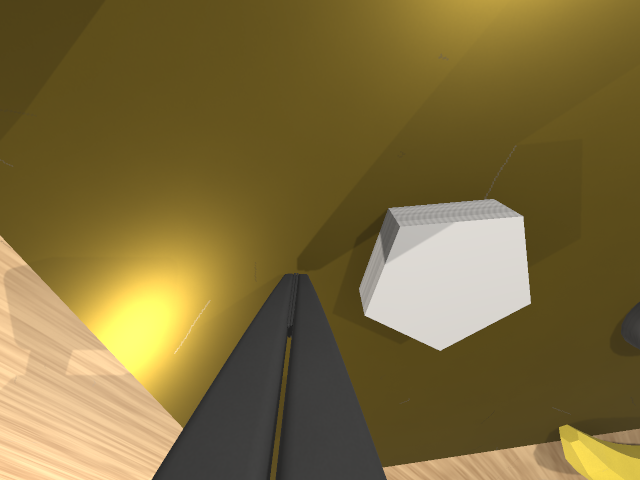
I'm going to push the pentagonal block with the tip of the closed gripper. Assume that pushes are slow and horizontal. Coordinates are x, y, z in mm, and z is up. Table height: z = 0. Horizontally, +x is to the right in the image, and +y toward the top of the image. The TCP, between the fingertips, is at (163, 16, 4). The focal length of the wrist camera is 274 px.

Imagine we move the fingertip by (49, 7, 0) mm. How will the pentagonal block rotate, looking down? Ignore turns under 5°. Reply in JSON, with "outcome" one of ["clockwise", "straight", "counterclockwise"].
{"outcome": "straight"}
